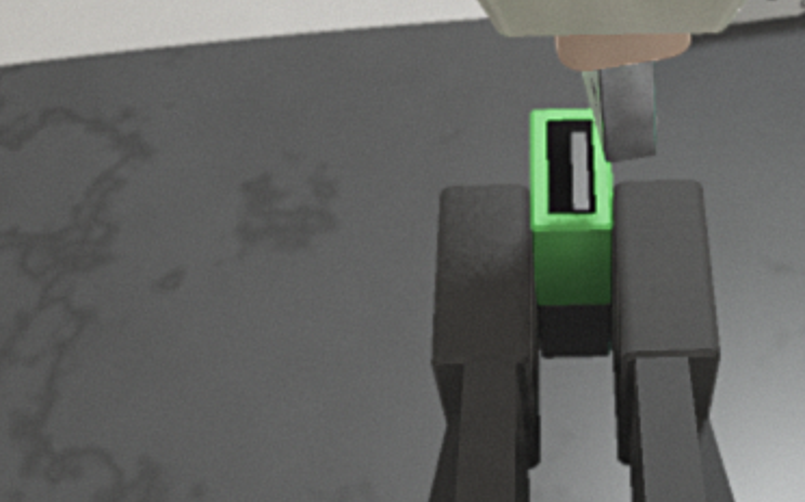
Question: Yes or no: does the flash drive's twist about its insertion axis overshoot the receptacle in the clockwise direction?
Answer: No
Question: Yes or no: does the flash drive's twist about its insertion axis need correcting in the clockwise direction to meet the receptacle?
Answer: Yes
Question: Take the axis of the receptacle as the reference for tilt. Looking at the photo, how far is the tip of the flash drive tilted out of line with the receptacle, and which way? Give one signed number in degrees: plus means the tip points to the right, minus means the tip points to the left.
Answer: 3°
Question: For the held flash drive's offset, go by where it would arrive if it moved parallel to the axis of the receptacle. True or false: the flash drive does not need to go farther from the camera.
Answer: False
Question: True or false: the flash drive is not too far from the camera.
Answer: True
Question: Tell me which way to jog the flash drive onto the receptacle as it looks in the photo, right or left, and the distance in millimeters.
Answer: Left, 4.3 millimeters
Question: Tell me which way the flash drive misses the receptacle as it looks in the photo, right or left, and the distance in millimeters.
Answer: Right, 4.3 millimeters
